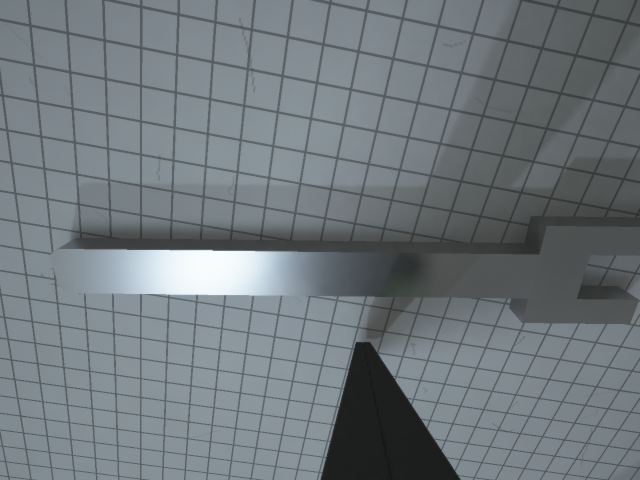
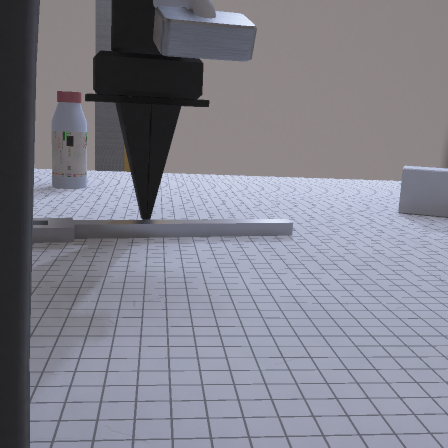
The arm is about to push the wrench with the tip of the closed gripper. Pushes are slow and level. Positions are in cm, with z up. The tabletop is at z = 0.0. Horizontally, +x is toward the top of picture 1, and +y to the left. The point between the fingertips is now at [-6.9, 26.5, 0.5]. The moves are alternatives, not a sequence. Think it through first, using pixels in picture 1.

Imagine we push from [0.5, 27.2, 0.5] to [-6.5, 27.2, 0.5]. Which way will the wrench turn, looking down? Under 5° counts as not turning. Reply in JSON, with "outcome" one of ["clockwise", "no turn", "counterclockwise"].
Center of mass: [376, 268]
Path: [352, 190] to [345, 347]
Looking along the push, its line passes 1.1 cm right of the center of mass.
Pushing on the right turns it counterclockwise.
Answer: {"outcome": "counterclockwise"}

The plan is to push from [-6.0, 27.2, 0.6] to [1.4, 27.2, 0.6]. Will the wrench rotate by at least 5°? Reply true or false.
Center of mass: [376, 268]
Path: [346, 337] to [354, 164]
Looking along the push, its line passes 1.1 cm left of the center of mass.
Pushing on the left turns it clockwise.
Answer: true

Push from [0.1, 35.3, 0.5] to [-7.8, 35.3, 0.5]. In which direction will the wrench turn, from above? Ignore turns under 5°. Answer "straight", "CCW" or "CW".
Center of mass: [376, 268]
Path: [134, 199] to [165, 368]
Looking along the push, its line passes 9.2 cm right of the center of mass.
Pushing on the right turns it counterclockwise.
Answer: CCW

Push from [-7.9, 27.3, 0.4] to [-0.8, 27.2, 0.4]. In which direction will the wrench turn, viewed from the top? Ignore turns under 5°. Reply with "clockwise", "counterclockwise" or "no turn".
Center of mass: [376, 268]
Path: [344, 371] to [351, 224]
Looking along the push, its line passes 1.1 cm left of the center of mass.
Pushing on the left turns it clockwise.
Answer: clockwise

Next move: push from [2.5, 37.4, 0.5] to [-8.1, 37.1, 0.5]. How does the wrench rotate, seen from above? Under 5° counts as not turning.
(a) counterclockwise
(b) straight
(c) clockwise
Center of mass: [376, 268]
Path: [60, 134] to [127, 375]
Looking along the push, its line passes 11.1 cm right of the center of mass.
Pushing on the right turns it counterclockwise.
Answer: a
